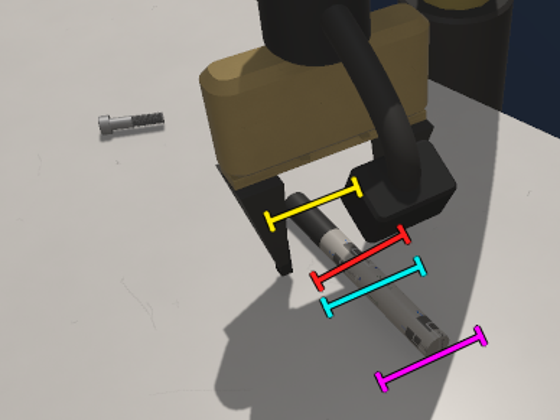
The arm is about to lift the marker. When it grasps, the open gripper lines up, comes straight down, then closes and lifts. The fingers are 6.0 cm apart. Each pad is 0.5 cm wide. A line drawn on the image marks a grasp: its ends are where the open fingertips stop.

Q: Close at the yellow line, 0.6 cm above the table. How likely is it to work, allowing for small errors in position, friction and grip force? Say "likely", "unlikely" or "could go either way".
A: likely
